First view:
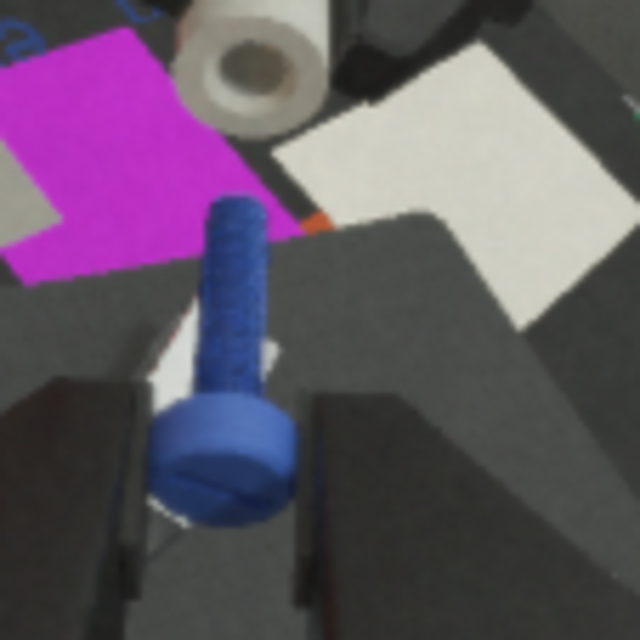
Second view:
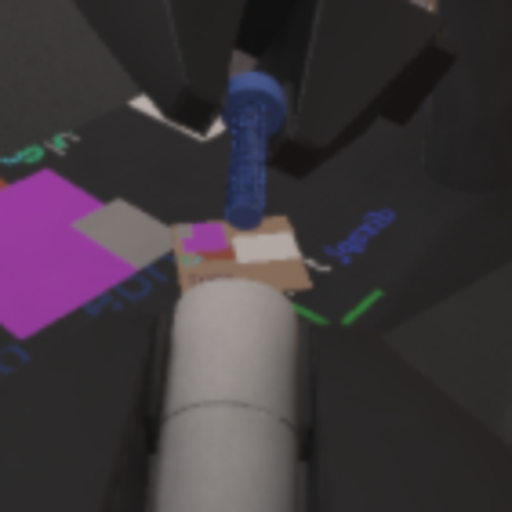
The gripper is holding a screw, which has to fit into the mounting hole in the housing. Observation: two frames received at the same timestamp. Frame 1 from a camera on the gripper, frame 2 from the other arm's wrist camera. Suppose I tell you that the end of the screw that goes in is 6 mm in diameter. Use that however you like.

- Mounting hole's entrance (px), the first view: [250, 78]
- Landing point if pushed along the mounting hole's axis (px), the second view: [237, 321]
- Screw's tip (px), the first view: [237, 214]
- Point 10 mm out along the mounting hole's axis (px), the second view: [239, 267]
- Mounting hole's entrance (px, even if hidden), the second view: [236, 318]
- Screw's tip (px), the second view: [244, 218]
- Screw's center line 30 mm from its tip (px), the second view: [252, 105]
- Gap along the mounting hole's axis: 21.2 mm
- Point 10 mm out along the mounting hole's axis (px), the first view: [246, 137]
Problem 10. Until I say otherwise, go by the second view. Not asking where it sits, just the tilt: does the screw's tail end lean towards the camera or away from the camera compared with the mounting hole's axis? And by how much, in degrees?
0°
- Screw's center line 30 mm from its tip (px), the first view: [222, 463]
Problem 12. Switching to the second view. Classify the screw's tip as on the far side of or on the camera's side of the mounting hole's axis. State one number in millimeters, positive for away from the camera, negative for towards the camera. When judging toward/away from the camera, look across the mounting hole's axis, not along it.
0.5
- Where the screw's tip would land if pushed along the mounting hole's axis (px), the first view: [246, 80]
